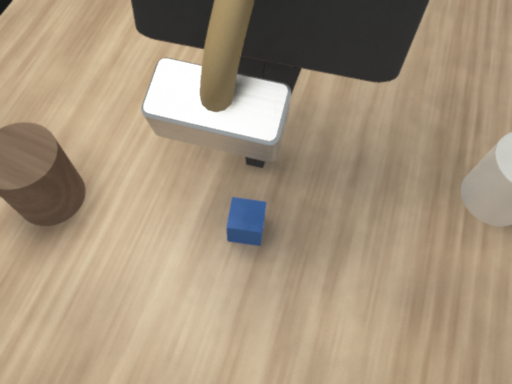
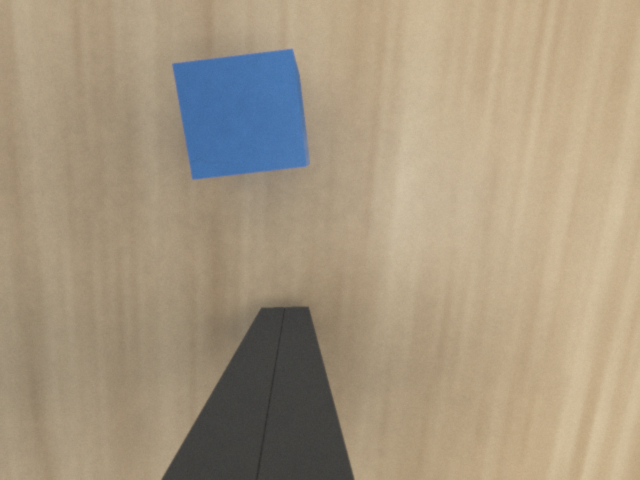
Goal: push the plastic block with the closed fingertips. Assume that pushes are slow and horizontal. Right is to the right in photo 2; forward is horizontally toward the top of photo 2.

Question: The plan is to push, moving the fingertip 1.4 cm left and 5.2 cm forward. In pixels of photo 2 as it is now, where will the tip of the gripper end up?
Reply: [222, 118]

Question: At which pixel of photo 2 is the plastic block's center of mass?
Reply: [251, 121]

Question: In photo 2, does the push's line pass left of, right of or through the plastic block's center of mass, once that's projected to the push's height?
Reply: Left of it

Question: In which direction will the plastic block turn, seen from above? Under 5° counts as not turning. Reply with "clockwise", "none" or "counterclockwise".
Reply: clockwise
